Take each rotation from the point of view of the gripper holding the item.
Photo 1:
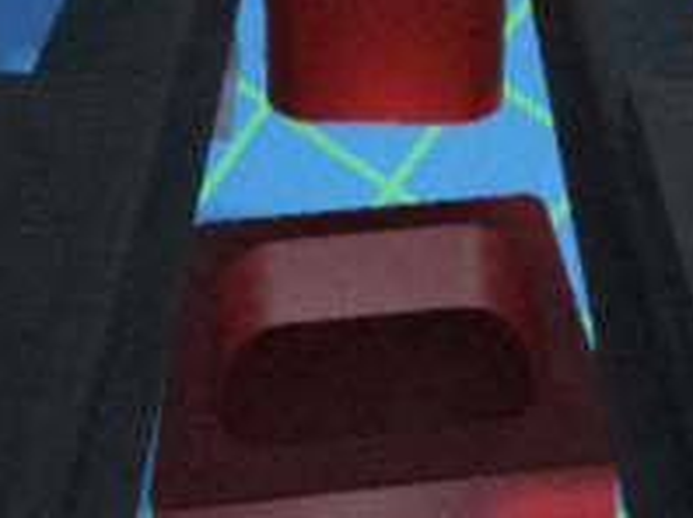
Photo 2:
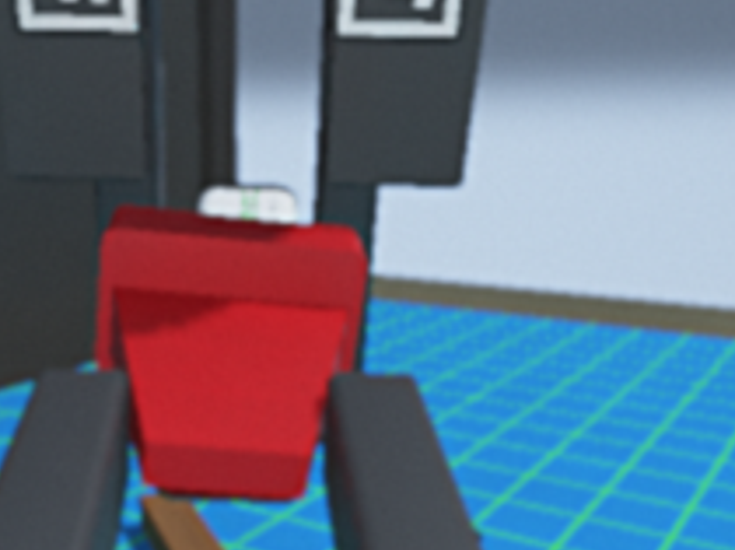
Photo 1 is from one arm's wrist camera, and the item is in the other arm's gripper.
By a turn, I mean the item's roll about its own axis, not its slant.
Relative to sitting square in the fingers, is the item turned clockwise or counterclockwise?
Clockwise
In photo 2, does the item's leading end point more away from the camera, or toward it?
Away
